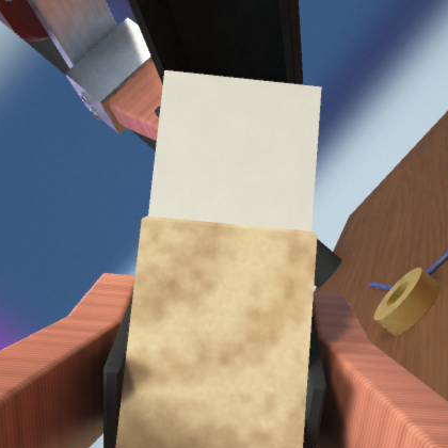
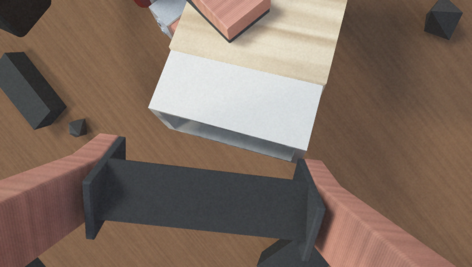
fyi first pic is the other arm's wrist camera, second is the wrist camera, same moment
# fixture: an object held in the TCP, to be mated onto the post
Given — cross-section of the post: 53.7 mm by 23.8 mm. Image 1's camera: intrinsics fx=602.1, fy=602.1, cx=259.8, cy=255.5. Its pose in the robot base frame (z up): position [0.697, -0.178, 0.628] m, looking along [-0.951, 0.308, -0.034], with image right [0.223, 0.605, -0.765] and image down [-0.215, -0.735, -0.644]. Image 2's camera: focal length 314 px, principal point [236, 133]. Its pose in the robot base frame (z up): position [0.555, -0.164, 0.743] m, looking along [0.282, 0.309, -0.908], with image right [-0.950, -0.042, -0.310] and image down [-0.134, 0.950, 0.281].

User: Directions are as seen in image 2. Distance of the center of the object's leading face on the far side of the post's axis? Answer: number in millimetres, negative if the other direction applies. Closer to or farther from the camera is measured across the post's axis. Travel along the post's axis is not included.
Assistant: -4.2
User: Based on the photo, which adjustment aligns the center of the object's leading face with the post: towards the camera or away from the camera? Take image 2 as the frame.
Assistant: away
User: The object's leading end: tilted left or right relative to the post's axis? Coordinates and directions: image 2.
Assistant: left
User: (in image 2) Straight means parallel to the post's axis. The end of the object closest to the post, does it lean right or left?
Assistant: It leans left.
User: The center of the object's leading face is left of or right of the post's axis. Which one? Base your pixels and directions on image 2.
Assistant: left
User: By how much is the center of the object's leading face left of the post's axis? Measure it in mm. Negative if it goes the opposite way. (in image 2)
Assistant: 2.0
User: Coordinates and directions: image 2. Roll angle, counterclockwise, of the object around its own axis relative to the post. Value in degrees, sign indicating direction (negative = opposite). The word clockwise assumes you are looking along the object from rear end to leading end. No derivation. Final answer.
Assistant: -10.6
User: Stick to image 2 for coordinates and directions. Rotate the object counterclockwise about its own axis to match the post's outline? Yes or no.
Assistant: yes
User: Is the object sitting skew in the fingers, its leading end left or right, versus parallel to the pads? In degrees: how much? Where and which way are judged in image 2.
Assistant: 0.0°
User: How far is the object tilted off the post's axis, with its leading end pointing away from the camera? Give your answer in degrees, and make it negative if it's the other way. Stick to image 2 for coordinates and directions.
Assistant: 2.0
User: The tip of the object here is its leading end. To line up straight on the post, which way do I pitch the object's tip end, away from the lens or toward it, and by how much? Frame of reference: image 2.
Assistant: Toward the lens, 2.0°
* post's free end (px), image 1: [238, 138]
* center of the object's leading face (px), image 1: [222, 61]
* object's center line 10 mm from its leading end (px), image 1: [226, 20]
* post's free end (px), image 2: [228, 137]
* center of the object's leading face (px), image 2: [209, 175]
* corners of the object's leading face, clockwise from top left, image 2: [108, 157], [308, 181], [285, 189], [131, 171]
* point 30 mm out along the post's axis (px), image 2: [201, 221]
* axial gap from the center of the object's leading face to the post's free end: 15.1 mm
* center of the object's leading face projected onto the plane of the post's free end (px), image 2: [223, 133]
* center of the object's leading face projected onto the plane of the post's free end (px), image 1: [215, 134]
